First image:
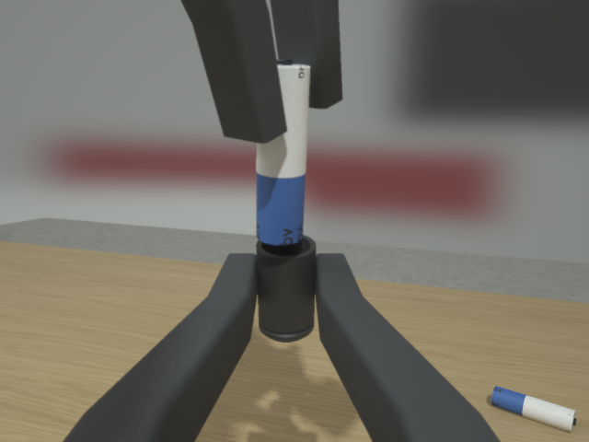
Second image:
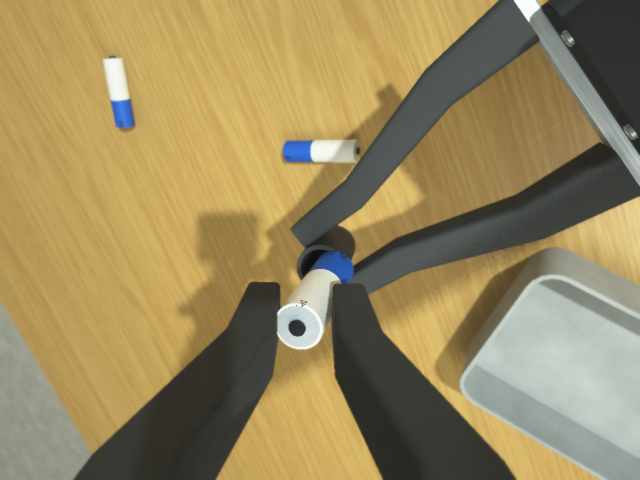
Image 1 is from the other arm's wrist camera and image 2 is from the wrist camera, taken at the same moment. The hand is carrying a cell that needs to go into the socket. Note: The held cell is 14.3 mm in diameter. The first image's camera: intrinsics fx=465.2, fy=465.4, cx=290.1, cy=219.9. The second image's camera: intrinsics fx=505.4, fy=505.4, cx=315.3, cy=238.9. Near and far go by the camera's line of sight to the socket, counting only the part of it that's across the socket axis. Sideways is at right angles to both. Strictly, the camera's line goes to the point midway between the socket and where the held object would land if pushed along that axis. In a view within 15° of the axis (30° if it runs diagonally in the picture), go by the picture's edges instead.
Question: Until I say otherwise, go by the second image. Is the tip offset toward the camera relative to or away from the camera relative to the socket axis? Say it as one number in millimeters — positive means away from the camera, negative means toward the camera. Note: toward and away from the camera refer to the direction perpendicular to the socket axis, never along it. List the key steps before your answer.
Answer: The second image: tip at (335, 268), socket at (320, 268)
The first image: tip at (279, 236), socket at (286, 244)
Let g be the gap along the axis, d the offset away from the second image's camera, and s the offset to the right in the second image
s ≈ 4.7 mm
In the second image it looks -2.7 mm out along the axis: 0.38 g + 0.92 d - 0.03 s = -2.7
In the first image it looks 2.4 mm out along the axis: 0.9 g + 0.4 d - 0.19 s = 2.4
Solving: g = 6.0 mm, d = -5.3 mm
Answer: -5.3
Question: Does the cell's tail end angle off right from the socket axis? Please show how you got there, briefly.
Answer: Tip at (335, 268)
50 mm back along its center line: (297, 327)
If it were straight, that would be at (306, 327)
The difference has a component of 8.0 px left
At about 3.54 px/mm, that's 8.0 / 3.54 = 2.3 mm
Its tail end leans asin(2.3 / 50) = 3° that way, so its tip points right
Answer: No
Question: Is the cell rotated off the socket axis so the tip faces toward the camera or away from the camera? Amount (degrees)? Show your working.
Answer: If it were straight, the cell would be seen about 22° from end-on
It's seen about 23° from end-on
Its tail end leans 23 - 22 = 1° away from the camera, so its tip points toward the camera
Answer: Toward, 1°
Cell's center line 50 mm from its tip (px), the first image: (283, 64)
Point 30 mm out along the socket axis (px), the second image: (304, 299)
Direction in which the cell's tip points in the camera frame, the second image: [0.25, -0.28, 0.93]
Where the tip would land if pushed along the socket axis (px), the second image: (337, 263)
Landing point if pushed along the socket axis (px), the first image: (279, 254)
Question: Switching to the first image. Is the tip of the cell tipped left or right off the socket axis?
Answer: Left
